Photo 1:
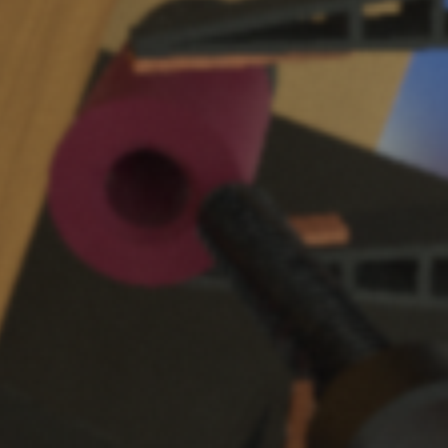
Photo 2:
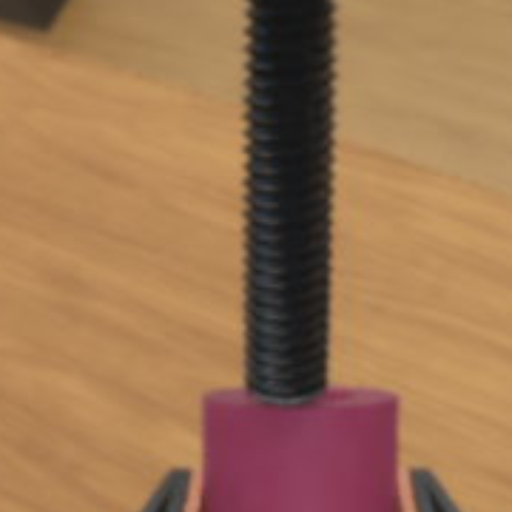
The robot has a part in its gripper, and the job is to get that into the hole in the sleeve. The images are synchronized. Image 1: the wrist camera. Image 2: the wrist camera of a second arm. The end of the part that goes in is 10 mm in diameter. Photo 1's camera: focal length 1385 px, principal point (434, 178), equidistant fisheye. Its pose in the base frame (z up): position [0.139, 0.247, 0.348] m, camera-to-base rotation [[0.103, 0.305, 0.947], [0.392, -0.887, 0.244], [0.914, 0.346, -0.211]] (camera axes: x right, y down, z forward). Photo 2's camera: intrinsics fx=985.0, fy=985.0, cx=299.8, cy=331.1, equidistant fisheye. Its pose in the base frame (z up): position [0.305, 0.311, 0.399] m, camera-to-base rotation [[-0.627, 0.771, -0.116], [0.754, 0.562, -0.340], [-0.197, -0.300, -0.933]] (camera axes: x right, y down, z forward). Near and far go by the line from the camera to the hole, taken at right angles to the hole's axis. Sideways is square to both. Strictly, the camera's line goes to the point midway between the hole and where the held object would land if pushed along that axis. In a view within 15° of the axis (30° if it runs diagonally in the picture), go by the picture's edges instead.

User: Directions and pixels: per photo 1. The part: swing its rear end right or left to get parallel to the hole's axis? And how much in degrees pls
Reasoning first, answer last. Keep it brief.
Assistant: Tip at (232, 216)
50 mm back along its center line: (385, 415)
If it were straight, that would be at (173, 435)
The difference has a component of 195.1 px right
At about 10.9 px/mm, that's 195.1 / 10.9 = 17.9 mm
Its rear end leans asin(17.9 / 50) = 21° that way, so its tip points left
=> Left, 21°
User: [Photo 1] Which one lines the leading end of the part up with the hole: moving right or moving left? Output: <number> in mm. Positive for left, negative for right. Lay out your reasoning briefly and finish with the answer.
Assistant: Tip at (232, 216), hole at (144, 194)
Gap along the axis ≈ 2.3 mm
Pushed straight in, it lands at (234, 209)
Its miss has a component of 89.4 px right
Scale that way ≈ 8.01 px/mm
Offset = 89.4 / 8.01 = 11.2 mm
=> +11.2
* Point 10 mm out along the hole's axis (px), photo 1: (130, 226)
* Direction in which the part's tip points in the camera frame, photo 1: [-0.41, -0.34, 0.85]
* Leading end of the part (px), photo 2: (286, 386)
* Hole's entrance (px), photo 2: (300, 395)
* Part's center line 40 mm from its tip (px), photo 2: (290, 39)
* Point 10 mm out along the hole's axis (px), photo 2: (300, 316)
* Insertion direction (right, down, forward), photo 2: [0.00, 1.00, 0.05]
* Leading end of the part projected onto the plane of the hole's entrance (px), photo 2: (286, 406)
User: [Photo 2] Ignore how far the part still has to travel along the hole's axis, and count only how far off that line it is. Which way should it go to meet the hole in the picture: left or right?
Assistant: Right
